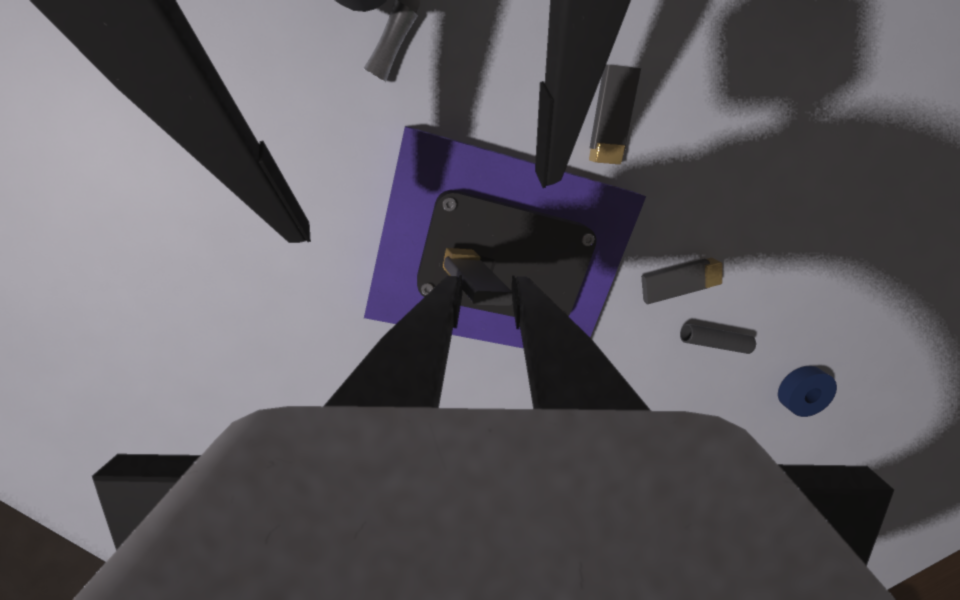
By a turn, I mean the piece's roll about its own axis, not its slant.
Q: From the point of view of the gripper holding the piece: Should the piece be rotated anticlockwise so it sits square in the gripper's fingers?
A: yes
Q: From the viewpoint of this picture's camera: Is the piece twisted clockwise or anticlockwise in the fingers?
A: clockwise
